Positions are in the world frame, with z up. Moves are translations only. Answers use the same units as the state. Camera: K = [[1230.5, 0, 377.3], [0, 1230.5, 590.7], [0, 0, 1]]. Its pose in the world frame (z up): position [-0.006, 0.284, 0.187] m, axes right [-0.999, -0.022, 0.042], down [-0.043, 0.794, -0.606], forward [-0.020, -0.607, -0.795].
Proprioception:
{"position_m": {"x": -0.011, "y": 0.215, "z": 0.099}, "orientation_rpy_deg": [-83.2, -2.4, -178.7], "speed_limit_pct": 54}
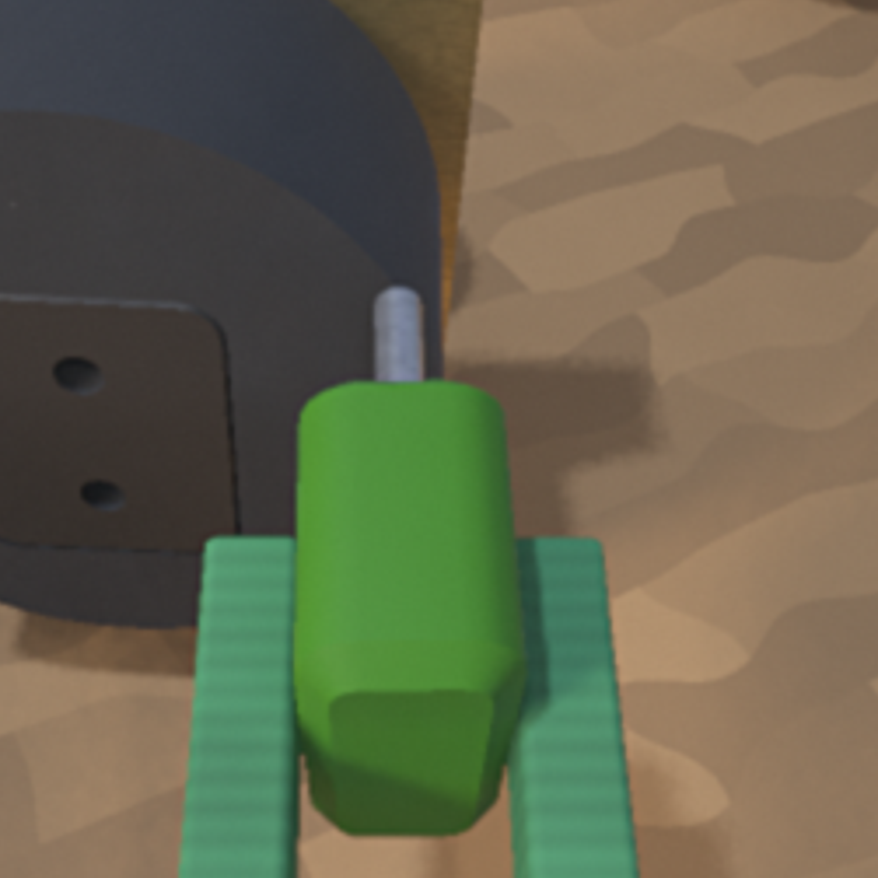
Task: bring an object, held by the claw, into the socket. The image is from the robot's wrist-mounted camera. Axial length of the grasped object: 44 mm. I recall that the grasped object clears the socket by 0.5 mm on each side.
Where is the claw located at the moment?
{"x": -0.011, "y": 0.215, "z": 0.099}
